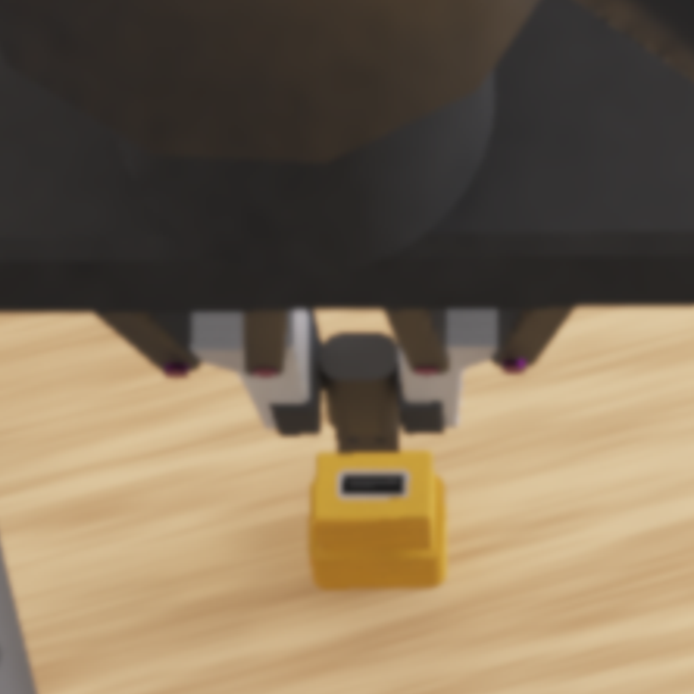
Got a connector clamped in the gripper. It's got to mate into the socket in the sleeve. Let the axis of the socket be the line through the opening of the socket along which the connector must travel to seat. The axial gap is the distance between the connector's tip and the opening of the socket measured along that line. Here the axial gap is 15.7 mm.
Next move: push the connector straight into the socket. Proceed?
Yes. It's lined up and straight, so guide it straight in.
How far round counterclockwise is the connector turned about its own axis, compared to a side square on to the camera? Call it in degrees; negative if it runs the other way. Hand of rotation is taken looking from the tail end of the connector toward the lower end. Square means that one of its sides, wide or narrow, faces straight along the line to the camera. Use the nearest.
-6
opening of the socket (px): [373, 484]
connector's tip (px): [368, 444]
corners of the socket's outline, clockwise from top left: [341, 473], [405, 472], [405, 494], [341, 495]
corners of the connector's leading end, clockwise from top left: [337, 434], [400, 433], [400, 454], [336, 454]
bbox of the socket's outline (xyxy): [341, 472, 405, 495]
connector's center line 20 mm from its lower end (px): [362, 390]
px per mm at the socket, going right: 5.2
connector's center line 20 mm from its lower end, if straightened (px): [363, 390]
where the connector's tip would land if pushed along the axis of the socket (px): [372, 484]
